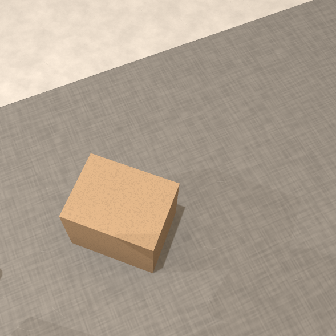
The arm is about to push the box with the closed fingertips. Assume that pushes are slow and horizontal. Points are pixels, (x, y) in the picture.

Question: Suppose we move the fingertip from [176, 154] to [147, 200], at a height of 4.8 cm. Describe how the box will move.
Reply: It slides, and turns clockwise by about 15° (seen from above).
